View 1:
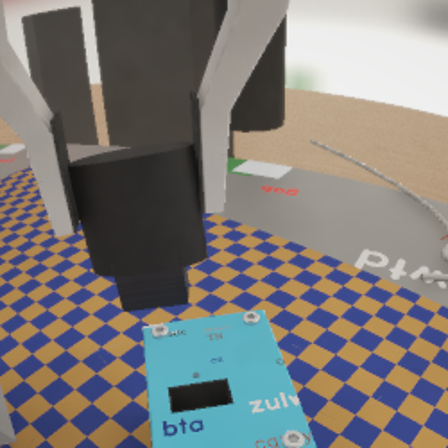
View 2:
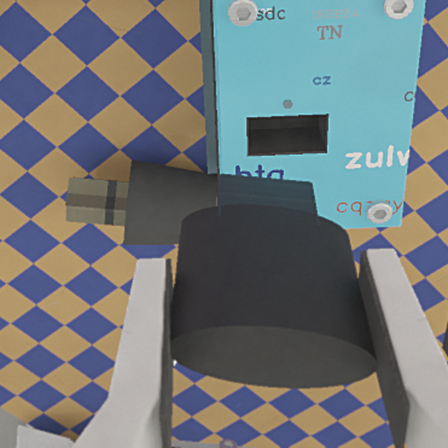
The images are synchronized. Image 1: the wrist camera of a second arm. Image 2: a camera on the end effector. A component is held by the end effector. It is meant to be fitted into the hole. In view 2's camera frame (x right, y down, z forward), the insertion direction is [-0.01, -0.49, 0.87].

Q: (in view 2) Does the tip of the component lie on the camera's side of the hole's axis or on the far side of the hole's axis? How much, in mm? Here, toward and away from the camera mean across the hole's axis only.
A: 7.6 mm to the camera's side
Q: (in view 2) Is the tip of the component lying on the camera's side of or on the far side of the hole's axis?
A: camera's side
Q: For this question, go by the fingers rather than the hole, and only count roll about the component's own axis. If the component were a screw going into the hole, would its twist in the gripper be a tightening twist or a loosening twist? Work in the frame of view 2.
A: It would be a tightening twist of 7 degrees.
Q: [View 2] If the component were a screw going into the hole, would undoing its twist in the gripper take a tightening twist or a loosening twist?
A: It would take a loosening twist of 7 degrees.
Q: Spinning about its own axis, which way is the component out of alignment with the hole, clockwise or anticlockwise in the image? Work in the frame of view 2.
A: It's out clockwise.
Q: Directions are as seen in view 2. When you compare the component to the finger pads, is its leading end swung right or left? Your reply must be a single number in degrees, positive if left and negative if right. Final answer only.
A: -3
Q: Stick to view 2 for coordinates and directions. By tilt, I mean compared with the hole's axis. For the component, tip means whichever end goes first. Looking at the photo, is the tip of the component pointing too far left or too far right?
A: It's pointing too far right.
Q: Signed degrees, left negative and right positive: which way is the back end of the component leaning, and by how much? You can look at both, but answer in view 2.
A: -2°
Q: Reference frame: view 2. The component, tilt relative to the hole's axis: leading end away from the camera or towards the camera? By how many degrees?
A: 5 degrees away
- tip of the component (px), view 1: x=157, y=299
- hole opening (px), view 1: x=200, y=395
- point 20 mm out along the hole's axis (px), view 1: x=193, y=339
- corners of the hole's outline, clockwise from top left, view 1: x=169, y=388, x=226, y=379, x=232, y=402, x=172, y=412
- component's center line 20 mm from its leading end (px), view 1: x=141, y=222
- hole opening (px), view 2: x=287, y=135
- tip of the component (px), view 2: x=262, y=197
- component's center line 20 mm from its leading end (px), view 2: x=267, y=274
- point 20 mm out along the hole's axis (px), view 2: x=299, y=195
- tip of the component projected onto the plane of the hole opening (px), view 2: x=251, y=109
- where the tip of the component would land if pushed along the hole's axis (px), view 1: x=171, y=382
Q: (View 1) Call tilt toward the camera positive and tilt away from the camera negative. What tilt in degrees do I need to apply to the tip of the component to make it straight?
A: -4°
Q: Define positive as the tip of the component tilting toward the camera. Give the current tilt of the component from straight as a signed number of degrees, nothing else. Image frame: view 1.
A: 4
